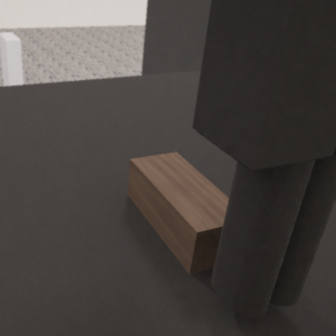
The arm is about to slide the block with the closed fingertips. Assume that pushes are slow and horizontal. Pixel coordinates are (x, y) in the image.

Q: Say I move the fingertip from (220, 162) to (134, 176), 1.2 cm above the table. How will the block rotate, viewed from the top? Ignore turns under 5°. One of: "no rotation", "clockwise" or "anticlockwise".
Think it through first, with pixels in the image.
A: In the image, it goes mostly left.
The center of mass is at (182, 205). Projected to the push's height, it's at (183, 198).
The push's line passes above the center of mass.
Pushing left, above the center of mass, turns it counterclockwise.
Answer: anticlockwise
